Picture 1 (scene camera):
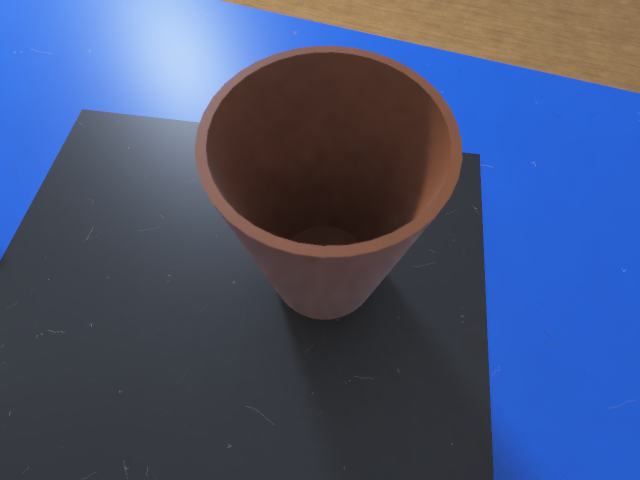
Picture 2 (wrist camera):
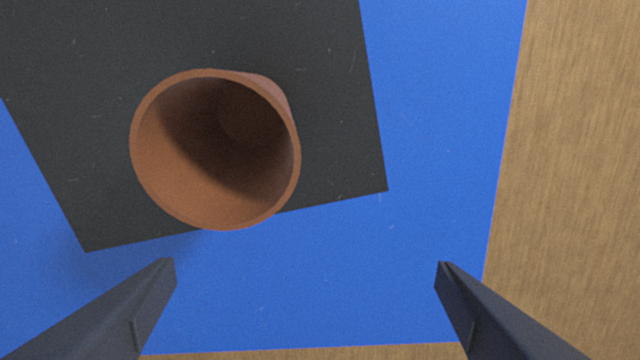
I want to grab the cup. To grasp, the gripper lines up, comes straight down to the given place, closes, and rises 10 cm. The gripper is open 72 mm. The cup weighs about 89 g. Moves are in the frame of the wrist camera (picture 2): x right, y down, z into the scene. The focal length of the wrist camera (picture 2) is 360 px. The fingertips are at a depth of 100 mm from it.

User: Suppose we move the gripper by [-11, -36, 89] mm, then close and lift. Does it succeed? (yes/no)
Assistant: yes

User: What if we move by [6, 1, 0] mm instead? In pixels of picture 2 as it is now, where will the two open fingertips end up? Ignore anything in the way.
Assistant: [199, 273] and [458, 276]

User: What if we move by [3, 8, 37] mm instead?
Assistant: [223, 266] and [411, 269]

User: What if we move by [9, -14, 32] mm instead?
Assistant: [236, 208] and [432, 212]

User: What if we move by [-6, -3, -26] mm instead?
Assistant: [95, 286] and [447, 290]
